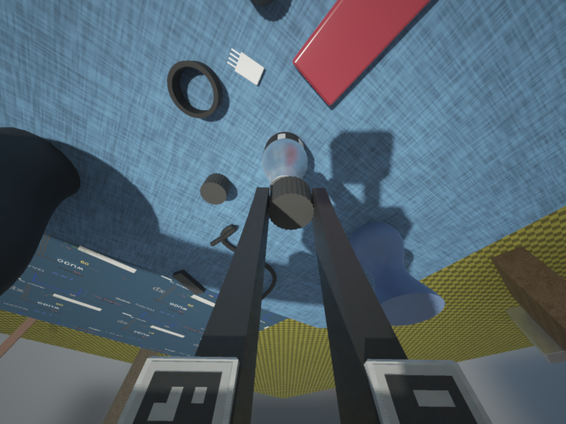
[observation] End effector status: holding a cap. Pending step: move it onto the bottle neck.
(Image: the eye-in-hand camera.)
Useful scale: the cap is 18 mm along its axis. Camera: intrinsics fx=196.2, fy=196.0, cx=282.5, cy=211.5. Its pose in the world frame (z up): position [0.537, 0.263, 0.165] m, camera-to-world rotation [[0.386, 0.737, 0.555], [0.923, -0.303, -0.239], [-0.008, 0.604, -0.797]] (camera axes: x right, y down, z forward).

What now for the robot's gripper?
Shift the cap 3 mm to the left. Then guide it straight on.

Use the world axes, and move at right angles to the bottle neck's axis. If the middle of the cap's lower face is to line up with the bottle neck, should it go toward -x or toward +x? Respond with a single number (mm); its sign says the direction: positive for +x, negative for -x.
-1

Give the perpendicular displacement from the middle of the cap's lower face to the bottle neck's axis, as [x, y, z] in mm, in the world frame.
[-1.3, -2.8, 0.0]

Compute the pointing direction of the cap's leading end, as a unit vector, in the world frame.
[0.00, 0.00, -1.00]

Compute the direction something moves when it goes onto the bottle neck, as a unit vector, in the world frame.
[0.00, 0.00, -1.00]

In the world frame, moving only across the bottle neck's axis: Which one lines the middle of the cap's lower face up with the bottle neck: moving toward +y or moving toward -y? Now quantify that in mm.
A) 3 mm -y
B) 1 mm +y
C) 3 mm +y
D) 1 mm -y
A

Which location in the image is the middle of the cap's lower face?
[290, 194]

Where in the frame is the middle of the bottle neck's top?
[284, 189]

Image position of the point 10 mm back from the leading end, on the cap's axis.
[290, 204]

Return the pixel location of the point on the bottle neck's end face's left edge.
[269, 190]

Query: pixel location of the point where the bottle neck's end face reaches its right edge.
[300, 189]

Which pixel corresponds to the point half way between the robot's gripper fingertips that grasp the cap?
[290, 198]

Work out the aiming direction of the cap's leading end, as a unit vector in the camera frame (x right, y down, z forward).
[0.01, -0.60, 0.80]

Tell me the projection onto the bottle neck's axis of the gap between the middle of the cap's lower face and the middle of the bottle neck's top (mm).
5

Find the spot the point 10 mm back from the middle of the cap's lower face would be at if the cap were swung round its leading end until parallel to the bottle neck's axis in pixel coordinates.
[290, 204]

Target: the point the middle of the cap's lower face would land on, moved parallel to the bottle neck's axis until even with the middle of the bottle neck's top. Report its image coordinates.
[290, 189]

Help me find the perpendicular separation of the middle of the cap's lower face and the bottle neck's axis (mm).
3
